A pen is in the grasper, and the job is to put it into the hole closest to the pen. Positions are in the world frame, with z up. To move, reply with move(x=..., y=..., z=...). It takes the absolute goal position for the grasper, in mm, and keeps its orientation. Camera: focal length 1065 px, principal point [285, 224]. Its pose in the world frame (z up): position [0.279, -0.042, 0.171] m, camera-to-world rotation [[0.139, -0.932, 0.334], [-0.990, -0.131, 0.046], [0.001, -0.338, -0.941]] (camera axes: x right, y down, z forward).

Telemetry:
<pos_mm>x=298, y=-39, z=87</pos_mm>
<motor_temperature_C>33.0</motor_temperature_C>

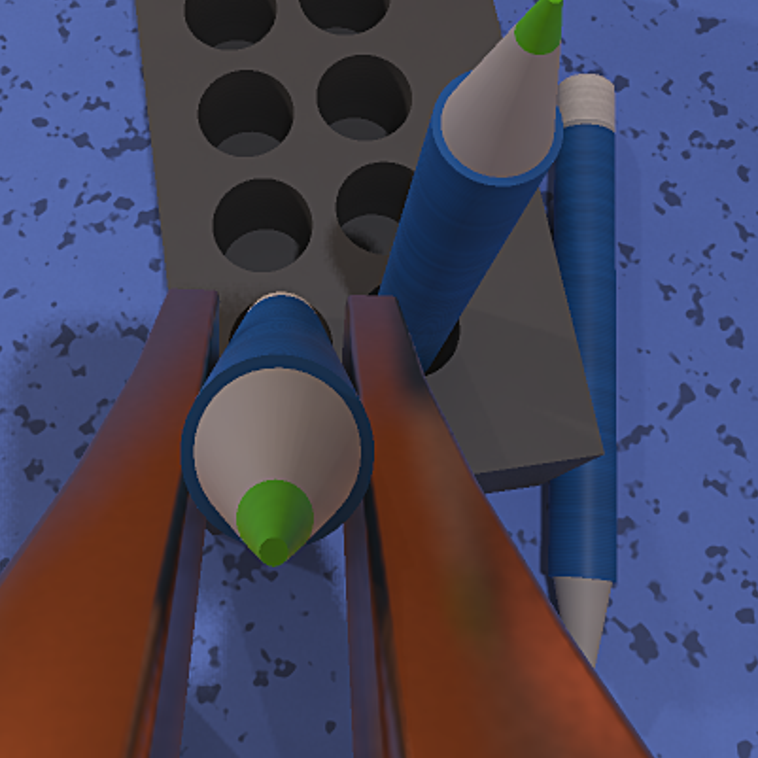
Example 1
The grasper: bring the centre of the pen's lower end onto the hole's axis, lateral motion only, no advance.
move(x=296, y=-39, z=87)

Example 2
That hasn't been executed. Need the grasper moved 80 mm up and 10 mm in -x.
move(x=288, y=-39, z=167)
